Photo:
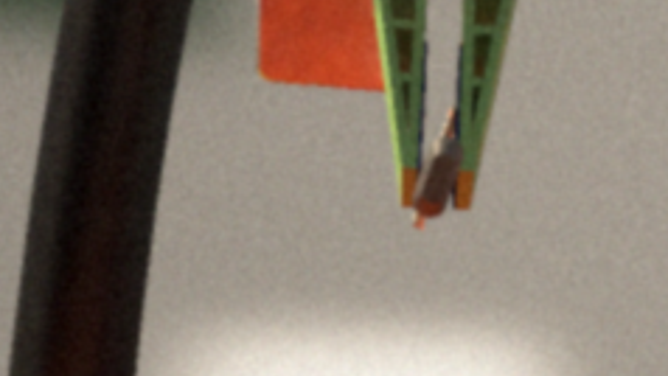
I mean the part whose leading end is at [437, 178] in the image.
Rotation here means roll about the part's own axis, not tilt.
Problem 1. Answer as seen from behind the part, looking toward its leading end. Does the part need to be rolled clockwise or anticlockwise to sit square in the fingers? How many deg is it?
clockwise, 16 degrees
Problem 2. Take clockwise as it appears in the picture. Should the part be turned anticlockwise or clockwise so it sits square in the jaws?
anticlockwise
